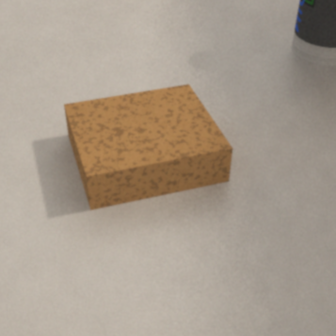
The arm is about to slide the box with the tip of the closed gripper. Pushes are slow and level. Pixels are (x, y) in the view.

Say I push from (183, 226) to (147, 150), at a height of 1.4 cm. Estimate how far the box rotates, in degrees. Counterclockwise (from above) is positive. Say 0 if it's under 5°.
0
